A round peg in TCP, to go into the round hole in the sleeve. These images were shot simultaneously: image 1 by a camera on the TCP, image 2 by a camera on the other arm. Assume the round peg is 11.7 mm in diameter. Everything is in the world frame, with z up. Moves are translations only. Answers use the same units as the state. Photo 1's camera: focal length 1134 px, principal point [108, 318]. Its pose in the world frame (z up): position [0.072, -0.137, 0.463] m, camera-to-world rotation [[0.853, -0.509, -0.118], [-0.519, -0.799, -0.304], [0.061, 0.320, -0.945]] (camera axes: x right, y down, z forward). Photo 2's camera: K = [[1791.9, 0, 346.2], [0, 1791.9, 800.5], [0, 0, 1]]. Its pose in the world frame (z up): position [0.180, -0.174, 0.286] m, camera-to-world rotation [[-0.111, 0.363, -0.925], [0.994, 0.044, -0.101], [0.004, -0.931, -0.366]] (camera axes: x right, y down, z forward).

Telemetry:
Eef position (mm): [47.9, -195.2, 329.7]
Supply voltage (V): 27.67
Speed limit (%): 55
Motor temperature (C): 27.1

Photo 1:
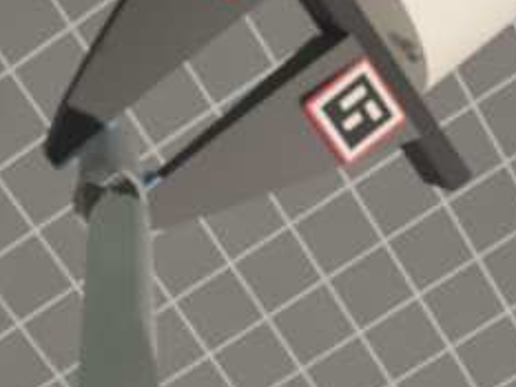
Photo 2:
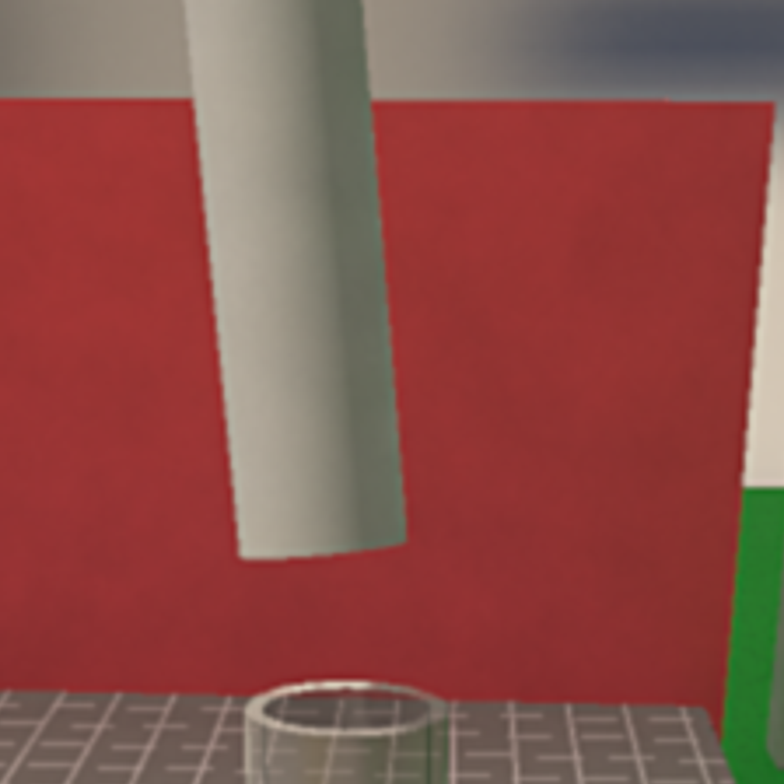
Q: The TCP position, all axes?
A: [47.9, -195.2, 329.7]

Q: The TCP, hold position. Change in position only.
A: [0.0, 0.0, 0.0]
